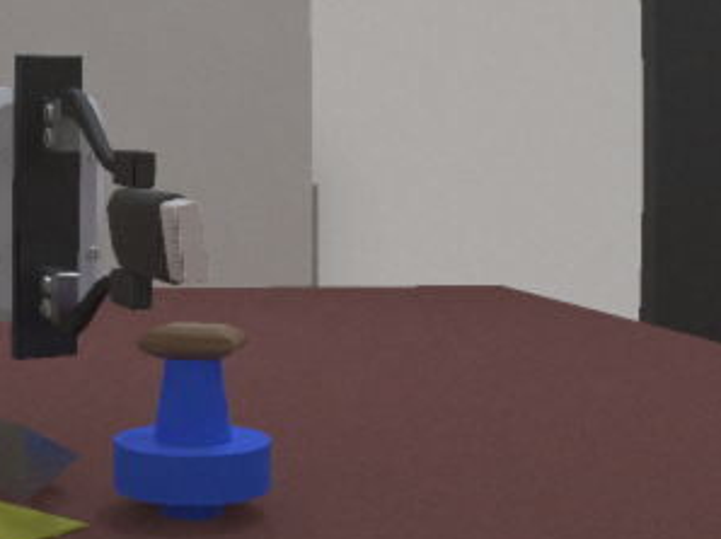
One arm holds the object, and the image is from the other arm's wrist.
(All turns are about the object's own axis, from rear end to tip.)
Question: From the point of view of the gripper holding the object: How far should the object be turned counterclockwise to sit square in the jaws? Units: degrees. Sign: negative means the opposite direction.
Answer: 10

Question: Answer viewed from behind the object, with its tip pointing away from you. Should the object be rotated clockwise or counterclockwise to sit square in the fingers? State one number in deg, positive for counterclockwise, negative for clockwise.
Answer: 10

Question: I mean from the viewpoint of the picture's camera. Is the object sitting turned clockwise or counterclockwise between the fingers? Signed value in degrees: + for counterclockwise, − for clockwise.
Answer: 10
